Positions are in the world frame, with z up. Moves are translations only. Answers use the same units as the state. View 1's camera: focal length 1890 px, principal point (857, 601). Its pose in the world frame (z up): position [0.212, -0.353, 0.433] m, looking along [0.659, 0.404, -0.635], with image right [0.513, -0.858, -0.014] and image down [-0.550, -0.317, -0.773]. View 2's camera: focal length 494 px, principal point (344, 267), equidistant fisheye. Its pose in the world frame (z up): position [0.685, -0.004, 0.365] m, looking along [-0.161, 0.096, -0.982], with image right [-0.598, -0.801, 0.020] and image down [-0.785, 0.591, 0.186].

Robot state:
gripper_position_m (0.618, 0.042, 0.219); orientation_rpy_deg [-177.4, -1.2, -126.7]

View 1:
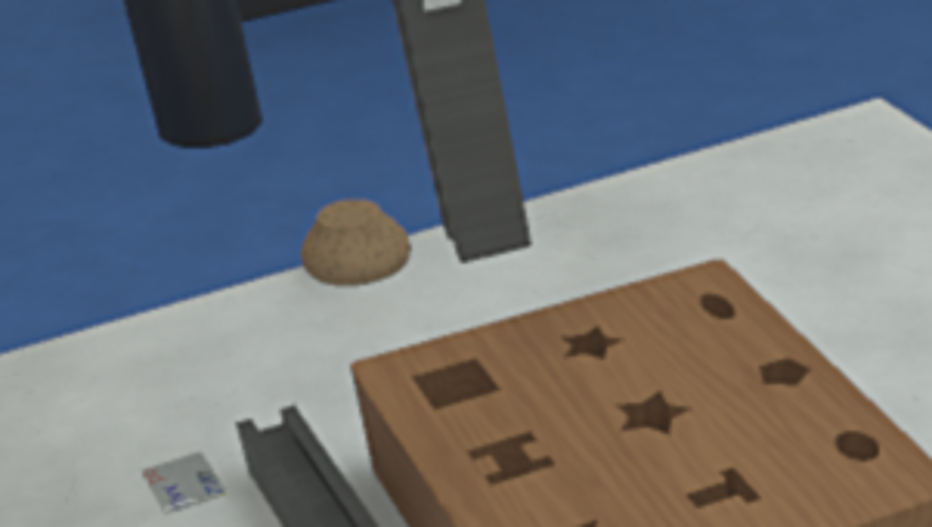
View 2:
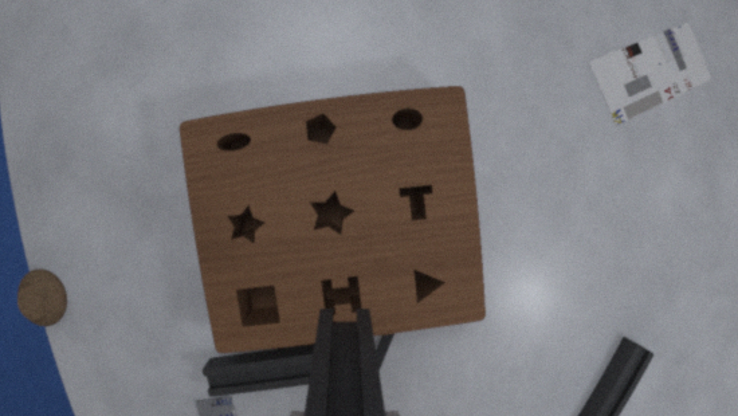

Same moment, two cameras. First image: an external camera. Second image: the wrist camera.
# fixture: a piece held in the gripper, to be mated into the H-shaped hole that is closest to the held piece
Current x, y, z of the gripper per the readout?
(0.618, 0.042, 0.219)
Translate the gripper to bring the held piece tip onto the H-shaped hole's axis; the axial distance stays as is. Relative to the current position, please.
(-0.003, 0.003, 0.000)
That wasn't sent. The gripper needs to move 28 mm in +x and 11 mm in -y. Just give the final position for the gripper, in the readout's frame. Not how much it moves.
(0.646, 0.031, 0.219)
